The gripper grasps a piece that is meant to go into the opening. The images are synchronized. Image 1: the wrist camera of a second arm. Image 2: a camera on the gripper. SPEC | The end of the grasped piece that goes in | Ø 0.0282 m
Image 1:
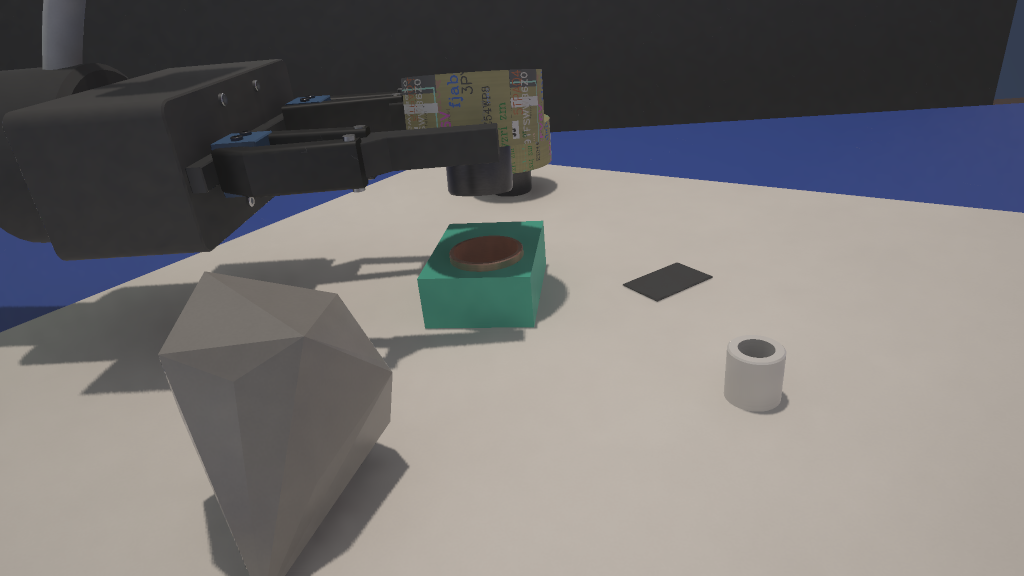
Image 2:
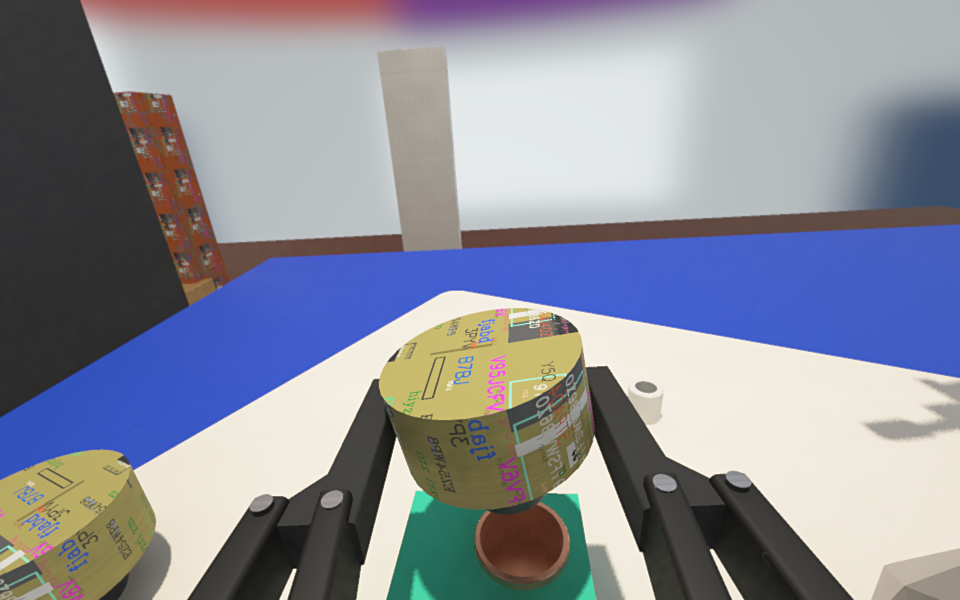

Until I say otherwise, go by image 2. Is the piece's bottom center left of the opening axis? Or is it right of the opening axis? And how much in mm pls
Left, 2.8 mm
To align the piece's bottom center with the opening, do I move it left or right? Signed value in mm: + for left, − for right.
-2.8
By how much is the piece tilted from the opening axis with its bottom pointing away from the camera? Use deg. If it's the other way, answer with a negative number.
0
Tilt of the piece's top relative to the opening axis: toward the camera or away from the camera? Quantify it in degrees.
0 degrees
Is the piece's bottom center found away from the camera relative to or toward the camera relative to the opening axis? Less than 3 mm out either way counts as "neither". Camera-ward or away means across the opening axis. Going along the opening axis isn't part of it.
neither
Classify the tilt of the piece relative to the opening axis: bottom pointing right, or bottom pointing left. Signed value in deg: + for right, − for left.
9
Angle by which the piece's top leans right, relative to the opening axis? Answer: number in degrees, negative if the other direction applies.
-9
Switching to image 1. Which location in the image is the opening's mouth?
(485, 249)
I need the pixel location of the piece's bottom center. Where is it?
(480, 191)
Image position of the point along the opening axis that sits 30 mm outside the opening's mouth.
(478, 184)
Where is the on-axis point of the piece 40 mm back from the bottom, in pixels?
(473, 95)
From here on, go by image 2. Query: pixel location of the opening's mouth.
(521, 535)
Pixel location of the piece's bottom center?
(510, 479)
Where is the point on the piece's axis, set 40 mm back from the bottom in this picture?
(484, 377)
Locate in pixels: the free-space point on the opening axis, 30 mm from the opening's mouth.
(519, 470)
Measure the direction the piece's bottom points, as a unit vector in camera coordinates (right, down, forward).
[0.22, 0.90, 0.37]
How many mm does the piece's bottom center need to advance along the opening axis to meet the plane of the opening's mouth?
26.1 mm
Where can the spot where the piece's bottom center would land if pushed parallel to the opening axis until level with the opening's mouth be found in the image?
(513, 535)
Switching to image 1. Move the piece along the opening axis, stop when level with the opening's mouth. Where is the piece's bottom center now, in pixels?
(486, 246)
